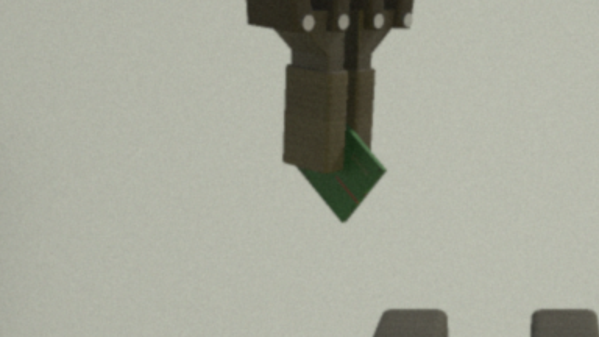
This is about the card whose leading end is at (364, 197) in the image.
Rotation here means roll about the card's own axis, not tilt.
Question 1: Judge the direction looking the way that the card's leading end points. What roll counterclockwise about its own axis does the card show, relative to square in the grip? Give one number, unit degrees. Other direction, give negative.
7
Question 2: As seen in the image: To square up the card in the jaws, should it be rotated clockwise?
No
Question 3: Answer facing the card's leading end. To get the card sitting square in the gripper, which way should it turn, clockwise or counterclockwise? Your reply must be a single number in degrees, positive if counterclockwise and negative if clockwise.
7
